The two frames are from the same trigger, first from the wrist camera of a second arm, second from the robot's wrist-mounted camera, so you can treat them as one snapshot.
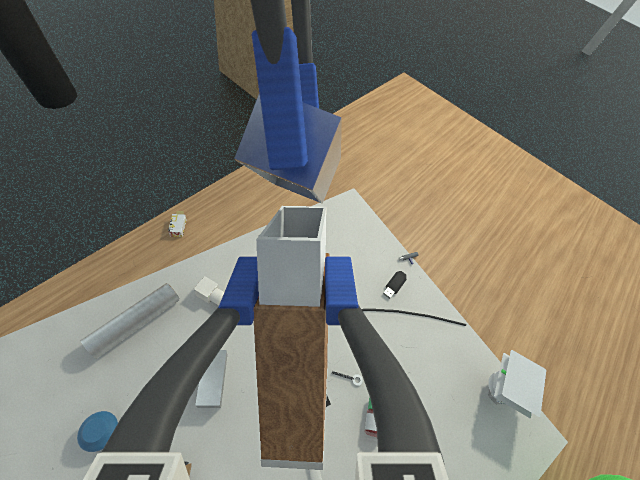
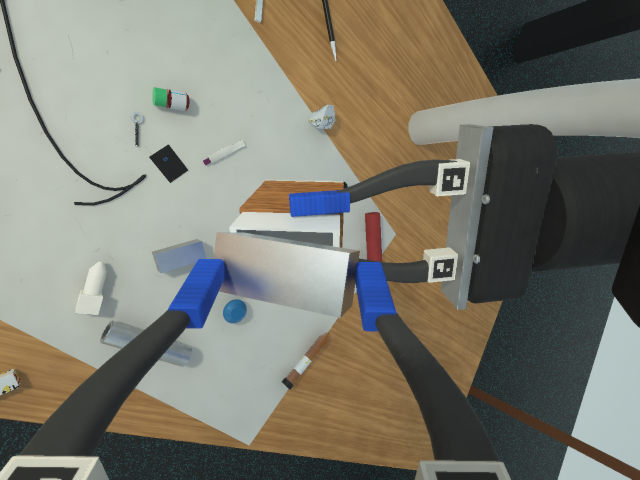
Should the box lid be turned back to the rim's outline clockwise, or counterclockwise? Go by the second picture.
counterclockwise

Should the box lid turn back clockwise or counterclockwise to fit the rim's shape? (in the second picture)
counterclockwise

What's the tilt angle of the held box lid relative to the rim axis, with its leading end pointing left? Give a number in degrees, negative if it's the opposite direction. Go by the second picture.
-19.7

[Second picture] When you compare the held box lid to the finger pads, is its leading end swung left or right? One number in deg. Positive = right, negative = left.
17.6

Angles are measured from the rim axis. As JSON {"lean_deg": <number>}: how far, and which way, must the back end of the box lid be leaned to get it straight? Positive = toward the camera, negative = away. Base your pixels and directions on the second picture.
{"lean_deg": -16.2}

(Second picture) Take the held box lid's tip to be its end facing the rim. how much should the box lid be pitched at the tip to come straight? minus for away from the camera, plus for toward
+16.2°

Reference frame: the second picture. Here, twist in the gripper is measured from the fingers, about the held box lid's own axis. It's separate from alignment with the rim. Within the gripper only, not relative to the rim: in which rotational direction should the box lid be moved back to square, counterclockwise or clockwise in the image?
Counterclockwise
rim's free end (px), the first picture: (297, 220)
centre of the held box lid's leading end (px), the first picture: (288, 186)
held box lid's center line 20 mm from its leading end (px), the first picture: (308, 135)
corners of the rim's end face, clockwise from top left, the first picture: (282, 205), (326, 206), (320, 241), (256, 239)
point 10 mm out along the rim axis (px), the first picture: (297, 195)
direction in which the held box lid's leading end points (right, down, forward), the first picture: [-0.37, 0.93, 0.06]
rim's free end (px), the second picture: (284, 248)
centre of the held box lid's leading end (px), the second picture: (295, 267)
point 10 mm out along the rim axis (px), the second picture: (281, 257)
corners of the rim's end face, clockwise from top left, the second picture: (229, 226), (339, 230), (338, 270), (233, 266)
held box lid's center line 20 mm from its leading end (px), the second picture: (277, 272)
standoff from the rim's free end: 14.3 mm
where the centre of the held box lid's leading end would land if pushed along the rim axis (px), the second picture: (299, 254)
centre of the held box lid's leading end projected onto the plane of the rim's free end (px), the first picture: (288, 224)
